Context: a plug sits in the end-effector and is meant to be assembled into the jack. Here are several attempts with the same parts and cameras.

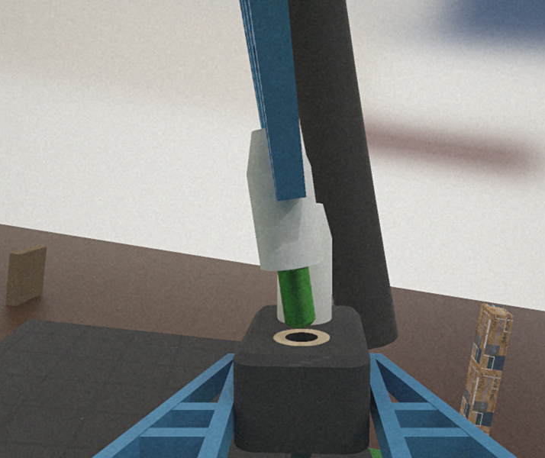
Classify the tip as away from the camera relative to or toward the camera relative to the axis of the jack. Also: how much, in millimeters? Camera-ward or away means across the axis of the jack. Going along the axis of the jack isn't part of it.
Toward, 1.9 mm

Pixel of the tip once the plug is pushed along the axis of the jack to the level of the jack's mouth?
(300, 340)

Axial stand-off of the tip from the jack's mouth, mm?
2.8 mm

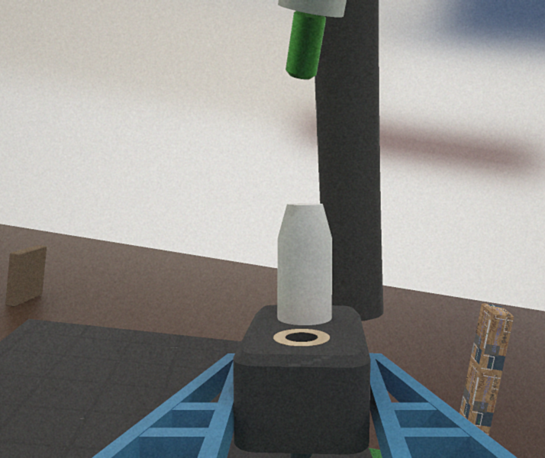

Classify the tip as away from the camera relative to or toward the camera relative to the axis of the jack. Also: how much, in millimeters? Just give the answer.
Away, 2.5 mm

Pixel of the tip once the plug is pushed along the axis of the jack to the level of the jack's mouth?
(300, 333)

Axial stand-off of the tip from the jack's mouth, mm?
46.2 mm

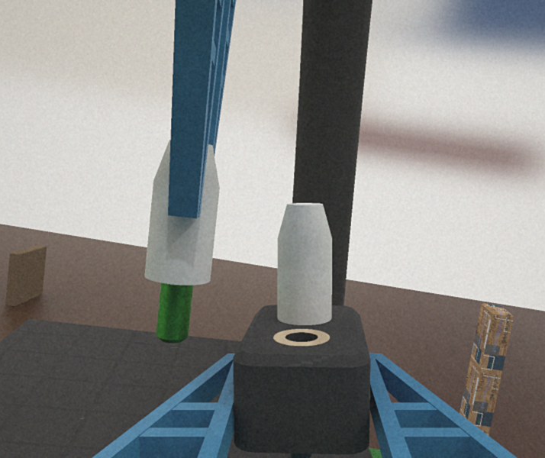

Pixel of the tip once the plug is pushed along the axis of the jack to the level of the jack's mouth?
(171, 341)

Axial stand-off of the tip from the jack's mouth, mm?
0.4 mm

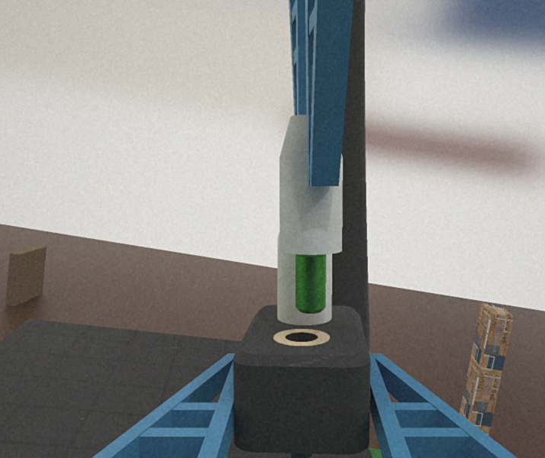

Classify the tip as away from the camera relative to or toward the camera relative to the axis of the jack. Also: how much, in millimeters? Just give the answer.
Away, 0.2 mm

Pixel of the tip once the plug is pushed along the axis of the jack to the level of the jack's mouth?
(310, 336)

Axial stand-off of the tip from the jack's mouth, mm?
4.7 mm

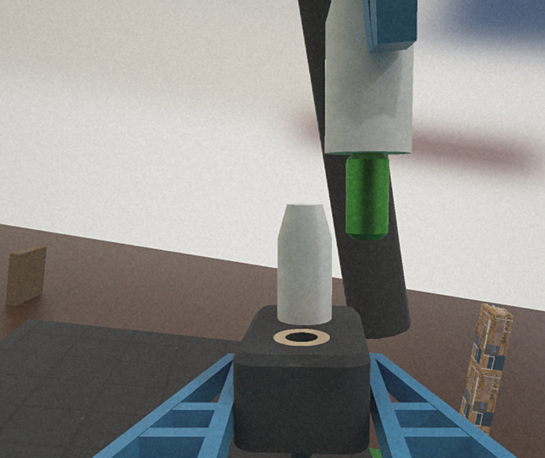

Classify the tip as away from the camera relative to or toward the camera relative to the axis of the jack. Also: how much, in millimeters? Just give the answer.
Toward, 23.6 mm

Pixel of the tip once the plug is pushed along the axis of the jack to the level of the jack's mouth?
(364, 391)

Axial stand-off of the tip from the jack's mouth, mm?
20.7 mm

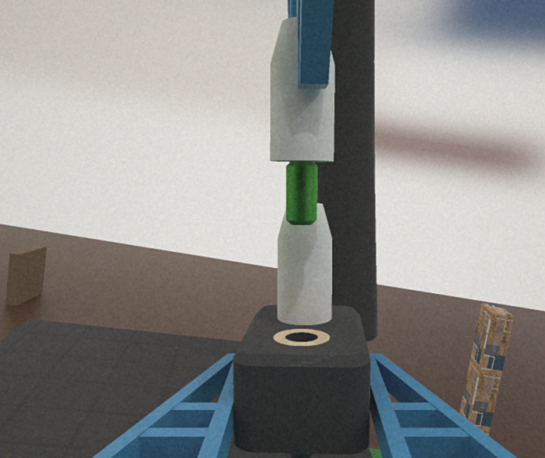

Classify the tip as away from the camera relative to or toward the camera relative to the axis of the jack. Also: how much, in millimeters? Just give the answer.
Toward, 0.2 mm

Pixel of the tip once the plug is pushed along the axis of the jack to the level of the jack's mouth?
(301, 337)

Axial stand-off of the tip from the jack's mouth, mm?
20.4 mm

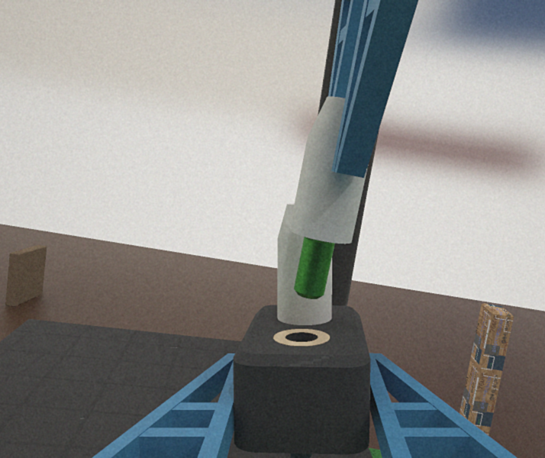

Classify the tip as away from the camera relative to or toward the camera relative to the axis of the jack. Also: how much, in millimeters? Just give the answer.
Toward, 0.7 mm

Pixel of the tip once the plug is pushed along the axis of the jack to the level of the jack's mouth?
(307, 338)

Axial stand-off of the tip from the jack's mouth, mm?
7.8 mm

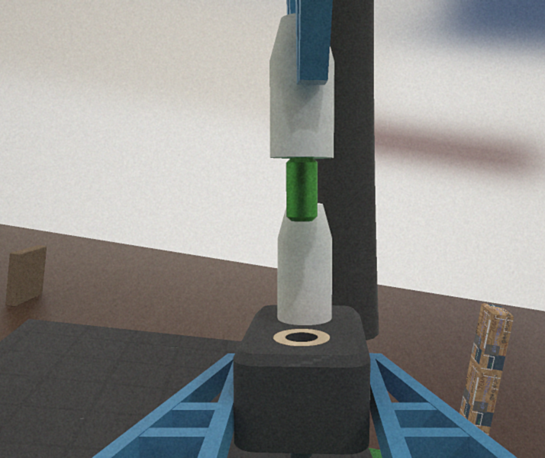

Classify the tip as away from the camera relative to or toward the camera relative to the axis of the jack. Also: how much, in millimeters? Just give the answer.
0.0 mm

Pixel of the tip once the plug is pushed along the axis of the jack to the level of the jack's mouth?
(301, 337)

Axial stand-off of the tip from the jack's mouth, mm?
21.0 mm
